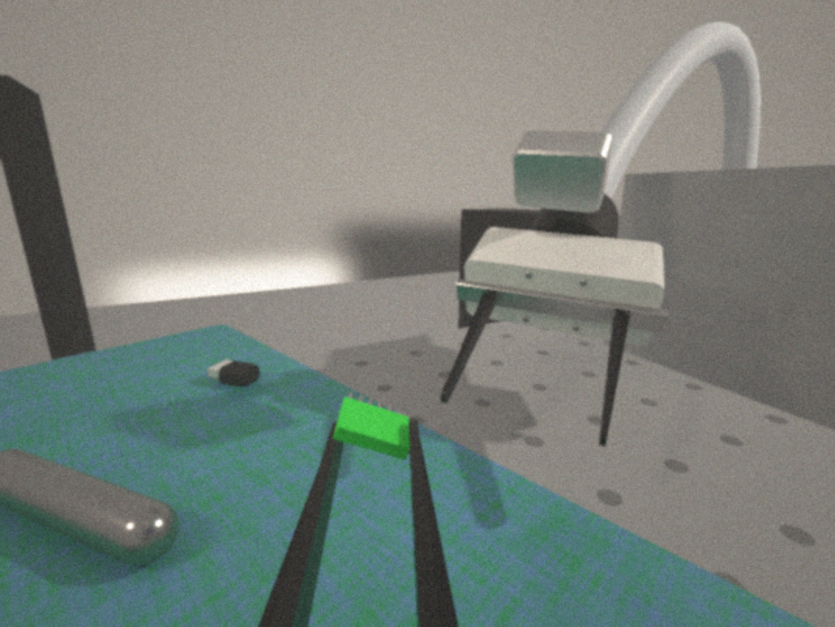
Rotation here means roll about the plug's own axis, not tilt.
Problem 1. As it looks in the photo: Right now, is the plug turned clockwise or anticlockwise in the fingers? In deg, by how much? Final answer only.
Clockwise, 21.4 degrees
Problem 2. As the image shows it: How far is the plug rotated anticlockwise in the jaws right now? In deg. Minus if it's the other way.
-21.4
